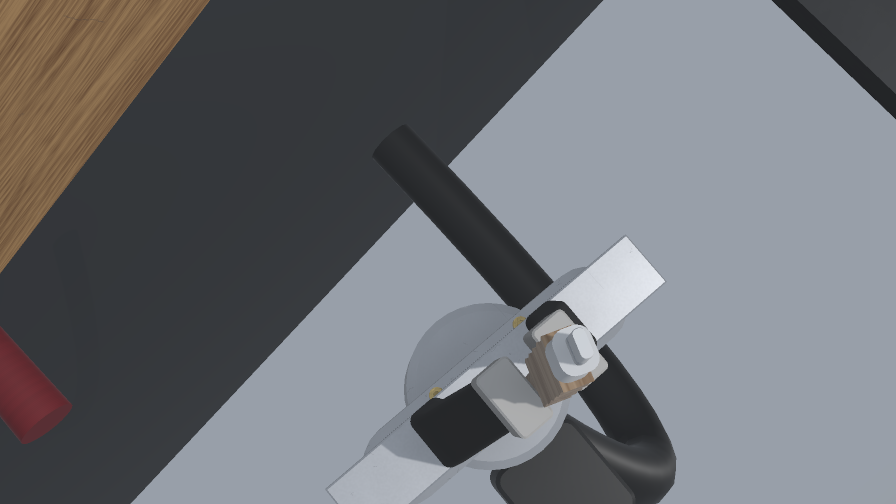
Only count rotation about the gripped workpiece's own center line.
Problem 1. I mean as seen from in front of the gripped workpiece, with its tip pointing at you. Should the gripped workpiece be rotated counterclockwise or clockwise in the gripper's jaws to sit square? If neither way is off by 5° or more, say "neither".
counterclockwise
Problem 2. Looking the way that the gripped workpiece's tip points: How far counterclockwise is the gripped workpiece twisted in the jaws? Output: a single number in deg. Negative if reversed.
19
